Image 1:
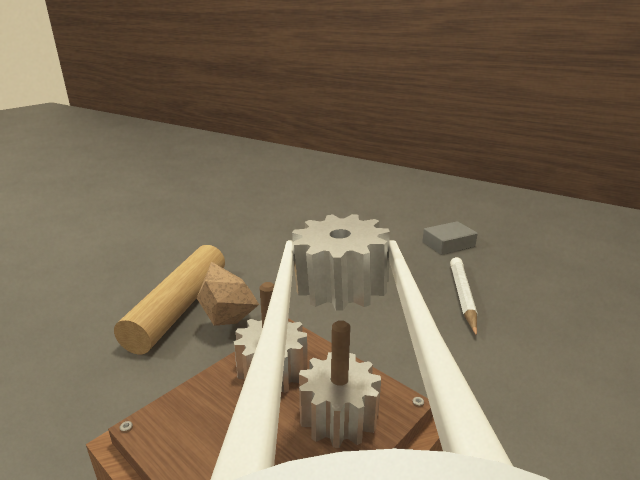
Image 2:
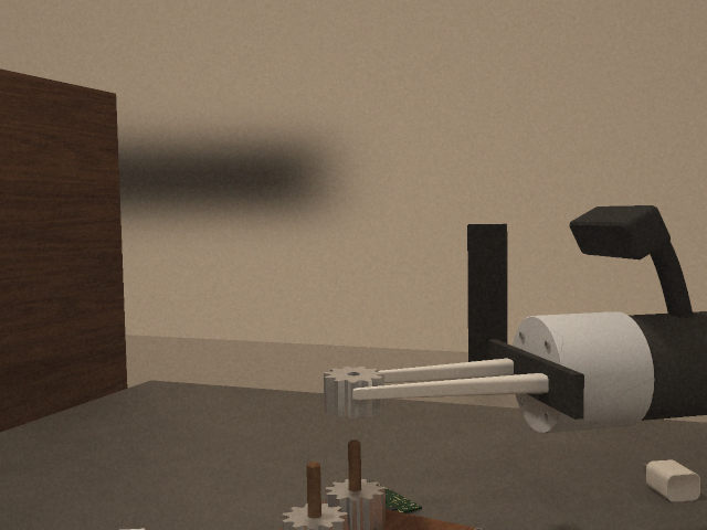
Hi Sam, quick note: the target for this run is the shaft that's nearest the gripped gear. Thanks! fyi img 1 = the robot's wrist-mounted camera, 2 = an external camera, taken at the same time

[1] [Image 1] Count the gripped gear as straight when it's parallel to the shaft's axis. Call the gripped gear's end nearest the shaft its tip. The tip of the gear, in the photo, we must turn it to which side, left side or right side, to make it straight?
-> left
